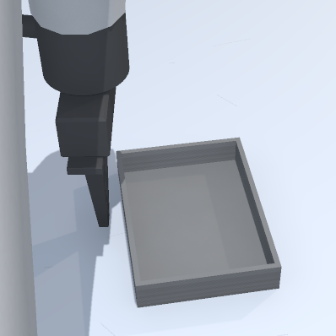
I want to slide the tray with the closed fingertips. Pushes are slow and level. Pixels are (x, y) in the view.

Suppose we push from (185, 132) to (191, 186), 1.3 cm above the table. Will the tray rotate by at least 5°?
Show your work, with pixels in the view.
In the view, it goes mostly down.
The center of mass is at (192, 220). Projected to the push's height, it's at (192, 214).
The push's line passes through the center of mass.
Pushing down, through the center of mass, slides it with almost no turn.
Answer: No.
